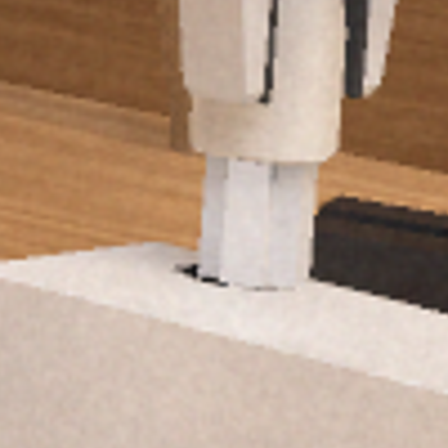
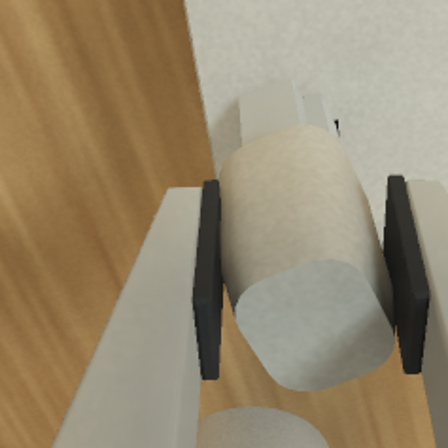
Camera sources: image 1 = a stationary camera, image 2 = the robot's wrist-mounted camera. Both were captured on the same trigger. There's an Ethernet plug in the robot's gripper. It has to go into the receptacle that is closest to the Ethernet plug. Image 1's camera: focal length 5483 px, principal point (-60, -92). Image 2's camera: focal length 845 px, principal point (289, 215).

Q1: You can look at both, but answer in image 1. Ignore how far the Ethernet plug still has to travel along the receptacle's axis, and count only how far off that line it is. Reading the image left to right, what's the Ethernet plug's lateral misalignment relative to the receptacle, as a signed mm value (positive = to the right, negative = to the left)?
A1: +3 mm

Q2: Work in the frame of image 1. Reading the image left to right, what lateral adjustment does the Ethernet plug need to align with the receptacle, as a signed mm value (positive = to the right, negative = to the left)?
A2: -3 mm

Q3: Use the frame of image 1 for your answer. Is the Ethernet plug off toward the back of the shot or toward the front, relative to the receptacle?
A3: Toward the front

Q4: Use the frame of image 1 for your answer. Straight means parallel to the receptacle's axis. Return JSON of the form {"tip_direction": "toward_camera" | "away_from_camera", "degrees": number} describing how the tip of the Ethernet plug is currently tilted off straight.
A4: {"tip_direction": "away_from_camera", "degrees": 1.9}

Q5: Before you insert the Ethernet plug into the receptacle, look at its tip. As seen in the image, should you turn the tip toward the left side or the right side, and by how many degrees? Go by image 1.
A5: The left side, 3.1 degrees

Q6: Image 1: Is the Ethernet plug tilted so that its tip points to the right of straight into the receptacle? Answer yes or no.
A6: yes
